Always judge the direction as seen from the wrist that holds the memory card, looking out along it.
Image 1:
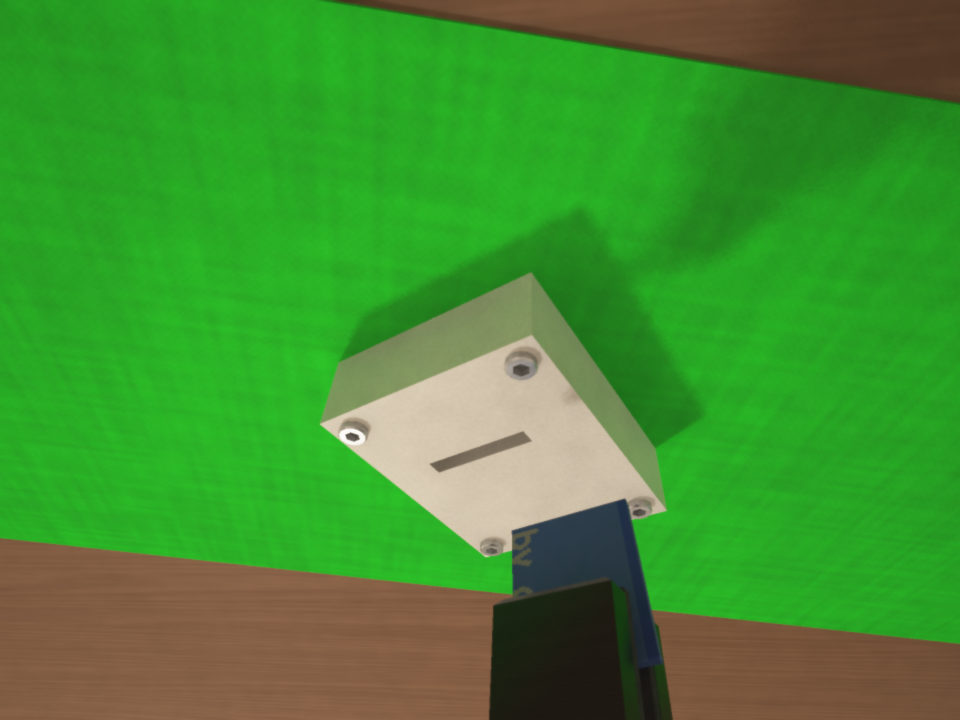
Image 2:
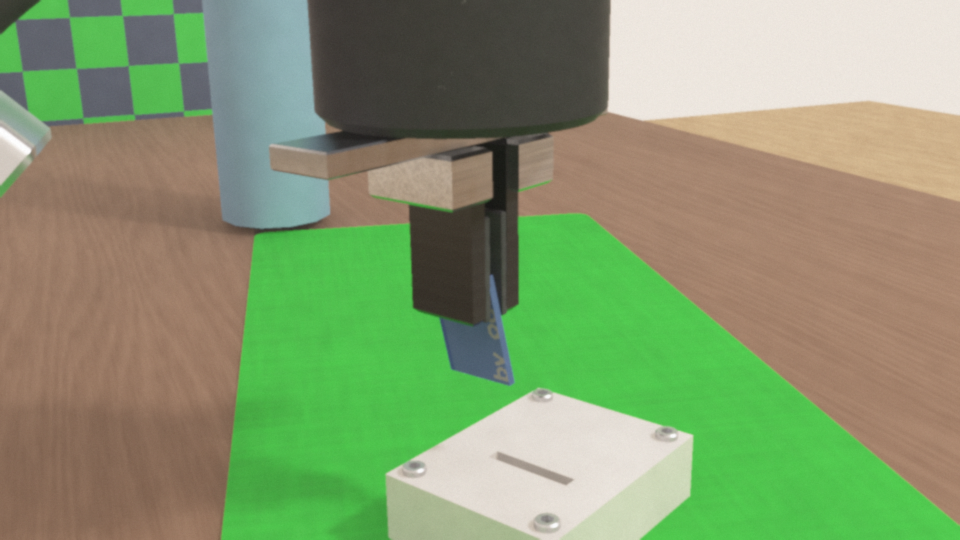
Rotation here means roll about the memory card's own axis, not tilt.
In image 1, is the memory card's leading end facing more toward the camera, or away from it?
away
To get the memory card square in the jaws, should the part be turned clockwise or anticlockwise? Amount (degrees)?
anticlockwise, 8°
